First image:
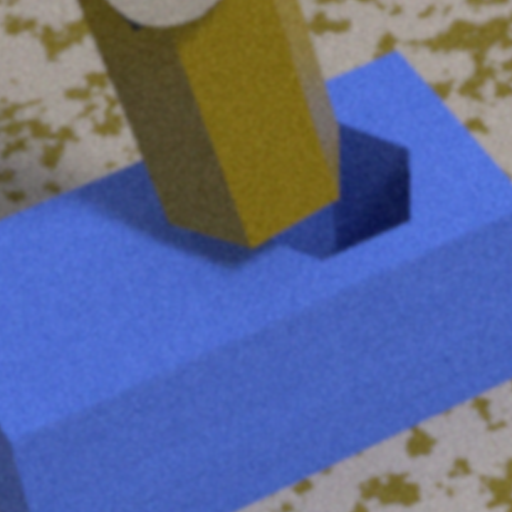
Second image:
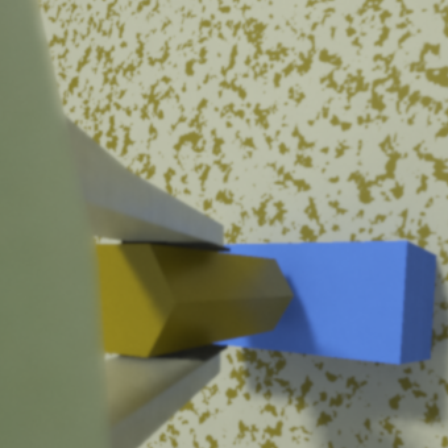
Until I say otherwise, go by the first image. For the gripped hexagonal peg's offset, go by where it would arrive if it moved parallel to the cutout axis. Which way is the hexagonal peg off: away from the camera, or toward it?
toward

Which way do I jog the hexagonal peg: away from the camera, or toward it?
away

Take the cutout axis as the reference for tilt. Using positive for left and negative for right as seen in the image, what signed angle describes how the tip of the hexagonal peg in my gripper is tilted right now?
-9°

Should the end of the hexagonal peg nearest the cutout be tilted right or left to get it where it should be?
left

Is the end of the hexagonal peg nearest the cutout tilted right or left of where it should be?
right

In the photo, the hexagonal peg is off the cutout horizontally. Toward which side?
The left side
